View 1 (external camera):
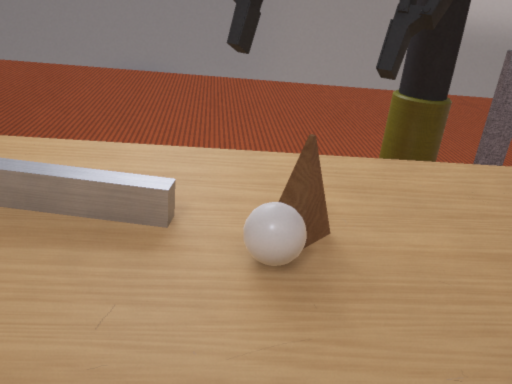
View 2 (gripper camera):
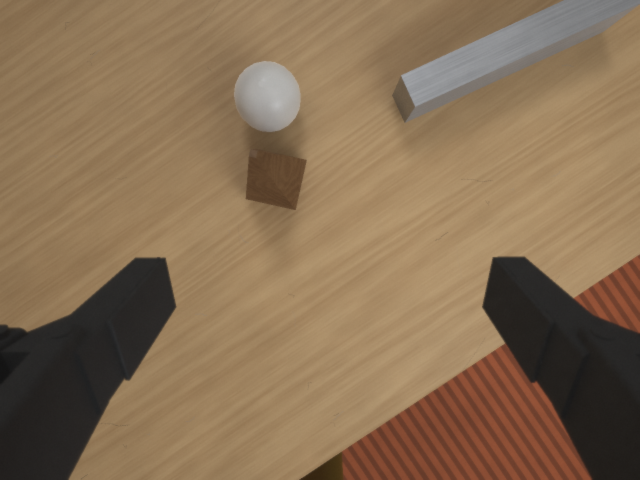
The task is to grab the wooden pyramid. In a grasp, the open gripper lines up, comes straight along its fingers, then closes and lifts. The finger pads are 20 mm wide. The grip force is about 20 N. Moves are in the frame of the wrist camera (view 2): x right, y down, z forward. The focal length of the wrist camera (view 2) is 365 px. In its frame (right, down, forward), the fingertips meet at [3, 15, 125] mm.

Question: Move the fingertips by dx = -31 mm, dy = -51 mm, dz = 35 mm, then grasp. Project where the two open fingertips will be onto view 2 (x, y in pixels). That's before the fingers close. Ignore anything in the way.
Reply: [133, 159] and [377, 157]

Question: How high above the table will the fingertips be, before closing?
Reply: 74 mm

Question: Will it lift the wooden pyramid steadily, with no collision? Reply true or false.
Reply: false

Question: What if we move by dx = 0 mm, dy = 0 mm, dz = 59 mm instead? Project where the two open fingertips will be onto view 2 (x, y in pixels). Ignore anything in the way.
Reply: [218, 269] and [433, 268]

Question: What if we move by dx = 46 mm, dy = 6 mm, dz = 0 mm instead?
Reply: [303, 300] and [621, 300]

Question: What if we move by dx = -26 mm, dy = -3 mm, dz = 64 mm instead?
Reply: [170, 263] and [378, 262]

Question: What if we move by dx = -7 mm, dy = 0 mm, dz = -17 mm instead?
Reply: [127, 289] and [490, 289]

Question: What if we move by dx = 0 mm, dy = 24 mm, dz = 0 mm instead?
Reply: [172, 350] and [486, 351]

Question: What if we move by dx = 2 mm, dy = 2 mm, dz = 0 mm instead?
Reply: [176, 290] and [491, 289]
